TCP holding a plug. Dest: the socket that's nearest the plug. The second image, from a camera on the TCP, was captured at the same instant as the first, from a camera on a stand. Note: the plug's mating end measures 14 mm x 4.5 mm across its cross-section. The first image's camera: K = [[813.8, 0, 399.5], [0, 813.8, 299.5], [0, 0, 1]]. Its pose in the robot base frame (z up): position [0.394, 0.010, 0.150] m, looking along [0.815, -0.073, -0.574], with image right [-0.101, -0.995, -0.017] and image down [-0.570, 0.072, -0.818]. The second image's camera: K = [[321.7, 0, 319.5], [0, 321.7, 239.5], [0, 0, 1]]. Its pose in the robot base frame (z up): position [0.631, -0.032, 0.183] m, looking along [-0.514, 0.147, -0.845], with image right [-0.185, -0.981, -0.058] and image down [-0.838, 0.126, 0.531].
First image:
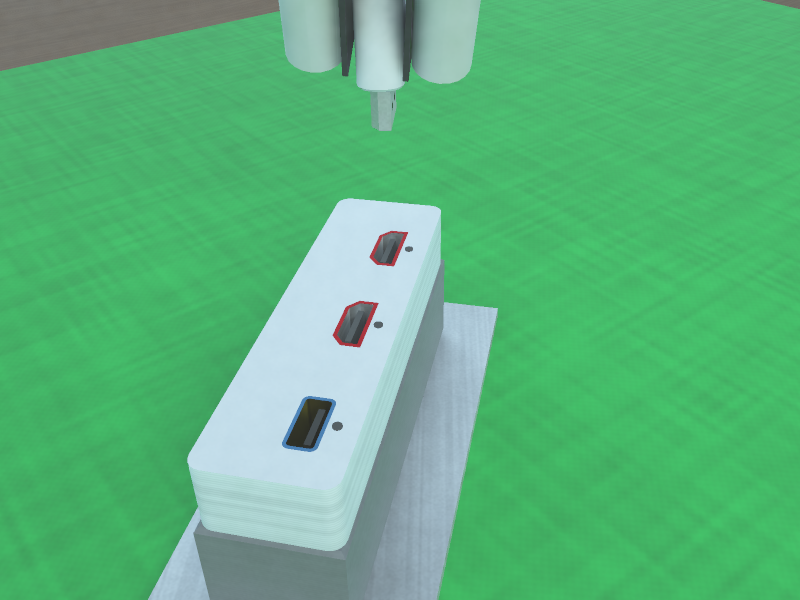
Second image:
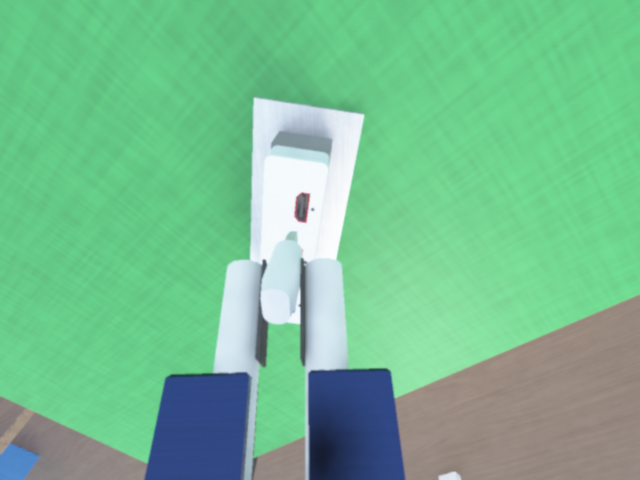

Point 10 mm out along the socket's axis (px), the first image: [386, 212]
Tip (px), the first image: [384, 119]
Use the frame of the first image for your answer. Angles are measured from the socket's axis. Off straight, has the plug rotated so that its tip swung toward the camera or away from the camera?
Toward the camera
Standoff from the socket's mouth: 33.5 mm
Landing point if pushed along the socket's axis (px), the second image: [301, 207]
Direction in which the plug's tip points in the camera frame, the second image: [0.07, -0.50, 0.86]
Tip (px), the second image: [292, 246]
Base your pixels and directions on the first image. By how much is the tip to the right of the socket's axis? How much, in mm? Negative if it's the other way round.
0.0
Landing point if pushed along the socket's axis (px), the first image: [387, 247]
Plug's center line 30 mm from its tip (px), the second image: [278, 296]
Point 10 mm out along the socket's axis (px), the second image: [299, 217]
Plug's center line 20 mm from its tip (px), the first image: [380, 28]
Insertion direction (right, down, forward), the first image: [0.02, 0.82, 0.57]
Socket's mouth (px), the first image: [387, 247]
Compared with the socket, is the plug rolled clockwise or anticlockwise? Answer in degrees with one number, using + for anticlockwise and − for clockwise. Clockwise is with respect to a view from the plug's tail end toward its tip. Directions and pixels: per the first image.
8
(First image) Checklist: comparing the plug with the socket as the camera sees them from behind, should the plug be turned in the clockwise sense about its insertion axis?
Yes
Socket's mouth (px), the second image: [301, 207]
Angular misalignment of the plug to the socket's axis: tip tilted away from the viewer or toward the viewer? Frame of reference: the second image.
Away
